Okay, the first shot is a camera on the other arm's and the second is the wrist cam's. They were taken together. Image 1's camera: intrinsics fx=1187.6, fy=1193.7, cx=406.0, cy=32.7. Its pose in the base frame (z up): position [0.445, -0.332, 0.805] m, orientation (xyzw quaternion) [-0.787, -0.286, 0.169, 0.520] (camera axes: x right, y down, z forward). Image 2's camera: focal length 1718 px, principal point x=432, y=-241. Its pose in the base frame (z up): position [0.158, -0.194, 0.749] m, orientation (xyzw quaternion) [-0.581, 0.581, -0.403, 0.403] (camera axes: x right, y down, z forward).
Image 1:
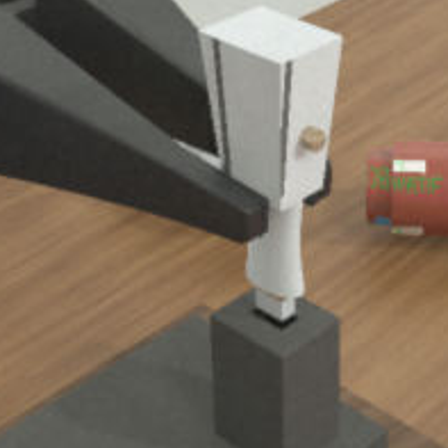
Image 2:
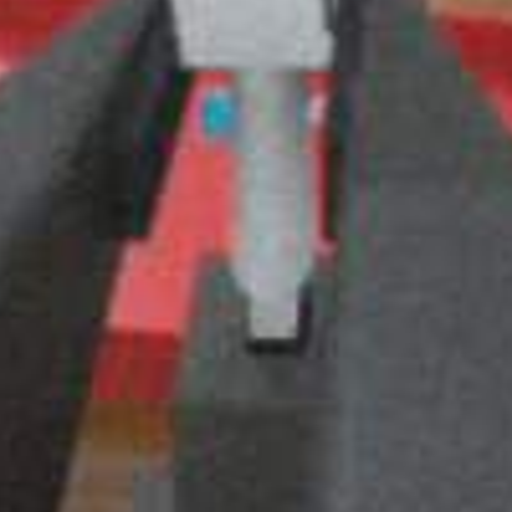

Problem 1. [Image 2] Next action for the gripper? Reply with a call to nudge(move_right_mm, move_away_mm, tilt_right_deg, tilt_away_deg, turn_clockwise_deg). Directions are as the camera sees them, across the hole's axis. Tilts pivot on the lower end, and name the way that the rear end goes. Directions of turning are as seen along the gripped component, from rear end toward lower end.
nudge(0.3, 0.1, 0, 0, 0)

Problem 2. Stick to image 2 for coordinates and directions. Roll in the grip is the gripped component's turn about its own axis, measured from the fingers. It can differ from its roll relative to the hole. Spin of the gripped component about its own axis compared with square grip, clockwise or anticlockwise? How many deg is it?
0.0°
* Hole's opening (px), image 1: x=274, y=314
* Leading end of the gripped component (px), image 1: x=275, y=309
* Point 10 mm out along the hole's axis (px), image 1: x=274, y=276
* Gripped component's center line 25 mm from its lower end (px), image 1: x=273, y=212
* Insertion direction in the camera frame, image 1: [-0.03, 0.91, 0.40]
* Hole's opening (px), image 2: x=280, y=321
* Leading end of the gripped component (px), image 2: x=277, y=312
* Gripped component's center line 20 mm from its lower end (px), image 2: x=270, y=130
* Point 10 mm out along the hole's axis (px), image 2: x=277, y=233
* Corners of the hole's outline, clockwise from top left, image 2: x=258, y=290, x=310, y=290, x=304, y=353, x=249, y=353
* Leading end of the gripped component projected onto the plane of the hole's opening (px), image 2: x=277, y=322
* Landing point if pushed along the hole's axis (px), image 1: x=275, y=314
